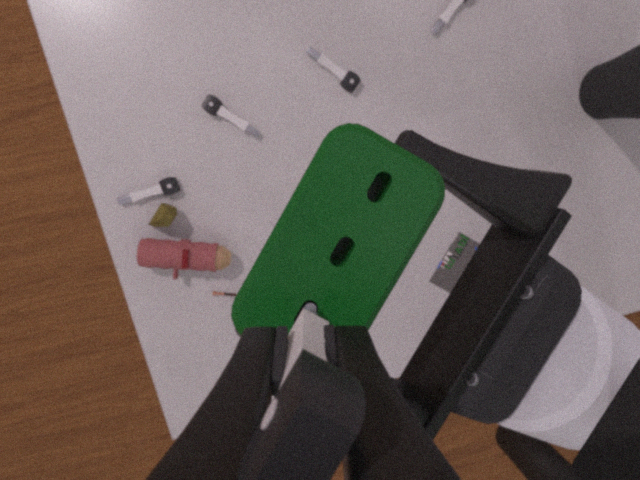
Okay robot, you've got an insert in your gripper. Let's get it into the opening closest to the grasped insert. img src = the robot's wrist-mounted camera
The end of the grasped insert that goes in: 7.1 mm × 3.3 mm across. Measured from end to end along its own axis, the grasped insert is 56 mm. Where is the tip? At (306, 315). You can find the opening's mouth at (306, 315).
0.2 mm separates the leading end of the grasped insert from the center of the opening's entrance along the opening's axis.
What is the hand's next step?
It's lined up and straight, so guide it straight in.

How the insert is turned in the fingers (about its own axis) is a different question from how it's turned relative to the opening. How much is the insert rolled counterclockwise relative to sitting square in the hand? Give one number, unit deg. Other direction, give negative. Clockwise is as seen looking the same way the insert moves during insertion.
-30

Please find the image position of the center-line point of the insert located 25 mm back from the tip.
(305, 354)

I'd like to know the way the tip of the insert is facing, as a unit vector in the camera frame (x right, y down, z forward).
[-0.02, -0.09, 1.00]

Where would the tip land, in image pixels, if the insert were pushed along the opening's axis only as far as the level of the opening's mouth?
(306, 315)
